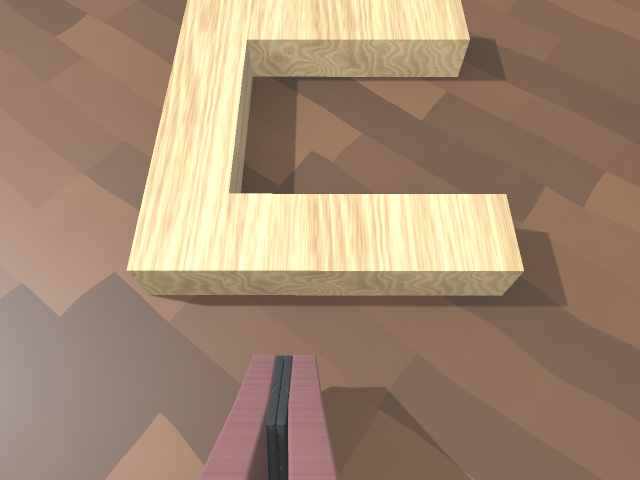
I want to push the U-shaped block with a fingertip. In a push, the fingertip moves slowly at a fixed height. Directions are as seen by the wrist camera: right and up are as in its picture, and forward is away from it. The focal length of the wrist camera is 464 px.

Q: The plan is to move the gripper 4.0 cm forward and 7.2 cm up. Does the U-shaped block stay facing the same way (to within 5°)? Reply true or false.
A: true

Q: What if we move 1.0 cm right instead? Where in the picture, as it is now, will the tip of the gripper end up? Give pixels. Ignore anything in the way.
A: [319, 384]
